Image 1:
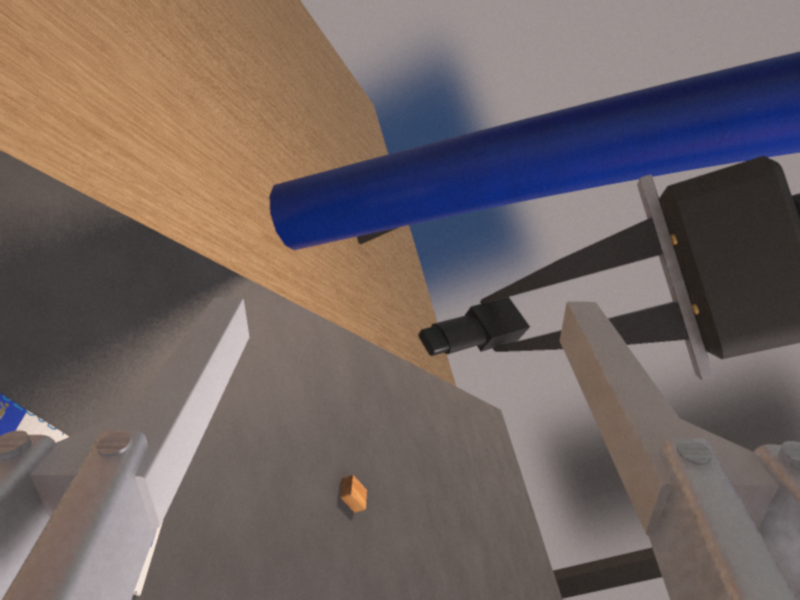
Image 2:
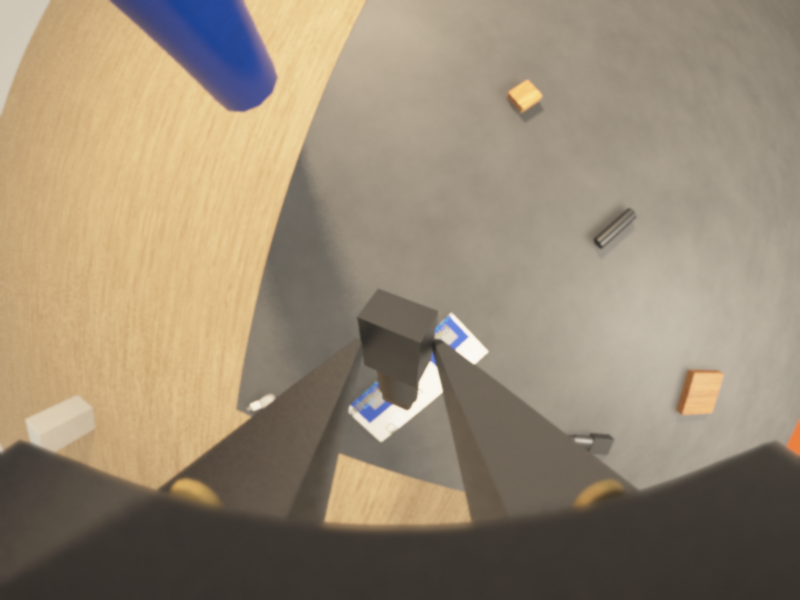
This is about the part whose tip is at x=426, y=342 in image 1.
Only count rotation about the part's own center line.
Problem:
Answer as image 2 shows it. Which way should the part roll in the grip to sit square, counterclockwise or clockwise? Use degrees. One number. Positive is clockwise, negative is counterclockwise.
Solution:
-27
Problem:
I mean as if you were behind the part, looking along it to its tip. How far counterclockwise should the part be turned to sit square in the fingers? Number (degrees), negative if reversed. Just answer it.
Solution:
27
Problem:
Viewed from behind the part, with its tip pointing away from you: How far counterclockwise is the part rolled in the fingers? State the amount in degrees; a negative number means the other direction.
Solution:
-27
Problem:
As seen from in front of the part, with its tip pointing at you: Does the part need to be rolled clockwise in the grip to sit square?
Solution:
Yes
